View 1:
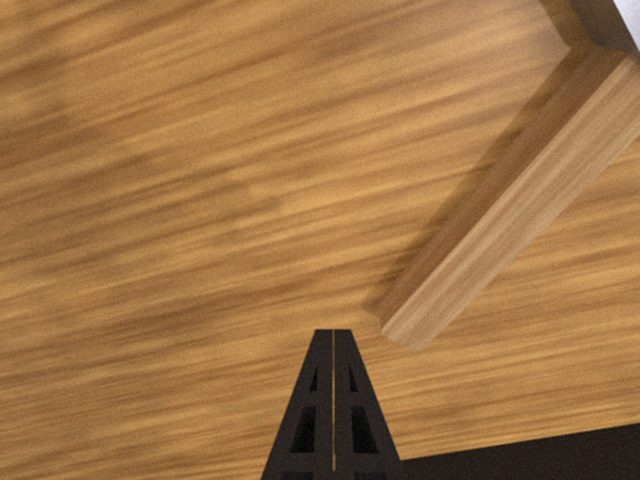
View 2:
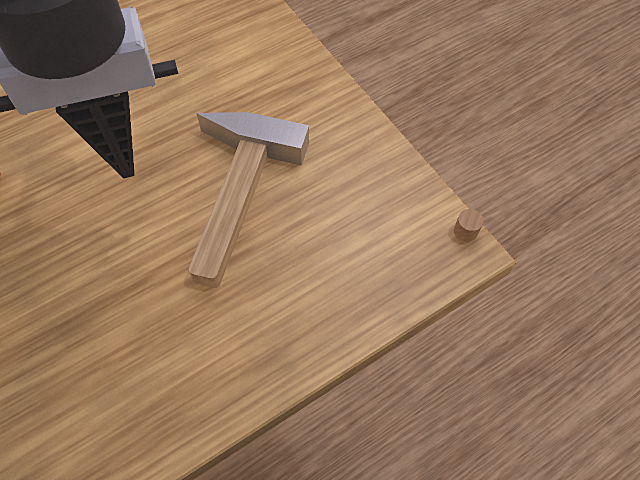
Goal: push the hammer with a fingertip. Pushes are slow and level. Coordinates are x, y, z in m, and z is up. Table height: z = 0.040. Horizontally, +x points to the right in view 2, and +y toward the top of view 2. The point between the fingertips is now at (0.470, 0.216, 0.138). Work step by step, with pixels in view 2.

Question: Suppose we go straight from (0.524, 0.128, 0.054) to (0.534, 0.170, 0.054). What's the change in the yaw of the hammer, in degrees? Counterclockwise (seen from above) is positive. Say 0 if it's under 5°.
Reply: Center of mass: (259, 141)
Path: (200, 310) to (216, 266)
Looking along the push, its line passes 0.001 m right of the center of mass.
That leaves almost no lever to turn it.
Answer: 0
